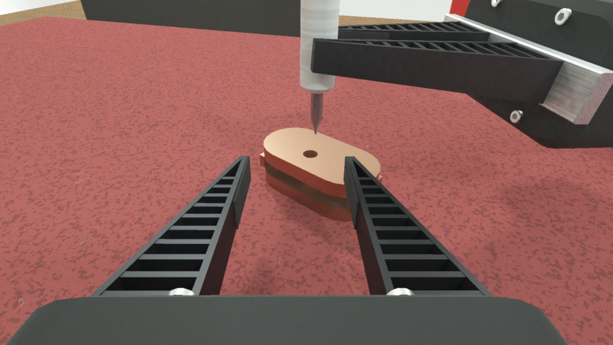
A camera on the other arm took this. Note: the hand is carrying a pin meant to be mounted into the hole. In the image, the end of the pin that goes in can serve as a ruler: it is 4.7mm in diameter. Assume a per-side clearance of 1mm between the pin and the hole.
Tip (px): (315, 134)
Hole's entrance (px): (310, 153)
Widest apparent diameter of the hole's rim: 15 px
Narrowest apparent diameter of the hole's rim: 8 px
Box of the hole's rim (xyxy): [302, 150, 317, 157]
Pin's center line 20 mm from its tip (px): (317, 85)
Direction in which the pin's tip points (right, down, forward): [-0.02, 0.84, 0.54]
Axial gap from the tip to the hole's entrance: 15 mm
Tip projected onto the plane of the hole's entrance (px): (314, 164)
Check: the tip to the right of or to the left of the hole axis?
Right
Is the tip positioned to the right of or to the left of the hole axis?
Right
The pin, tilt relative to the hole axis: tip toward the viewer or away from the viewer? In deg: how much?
2° toward
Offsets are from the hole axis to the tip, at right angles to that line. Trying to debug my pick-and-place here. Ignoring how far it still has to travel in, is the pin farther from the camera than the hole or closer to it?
Closer
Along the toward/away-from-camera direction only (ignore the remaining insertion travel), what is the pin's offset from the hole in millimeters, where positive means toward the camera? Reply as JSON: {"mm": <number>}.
{"mm": 8}
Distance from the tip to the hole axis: 9 mm
